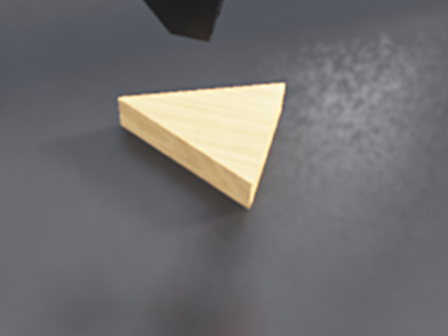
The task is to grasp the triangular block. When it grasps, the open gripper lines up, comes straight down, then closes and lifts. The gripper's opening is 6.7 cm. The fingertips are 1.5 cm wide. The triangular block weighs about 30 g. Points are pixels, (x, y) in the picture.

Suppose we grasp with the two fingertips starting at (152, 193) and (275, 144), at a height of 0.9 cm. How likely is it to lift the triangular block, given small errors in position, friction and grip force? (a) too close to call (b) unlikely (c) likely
a
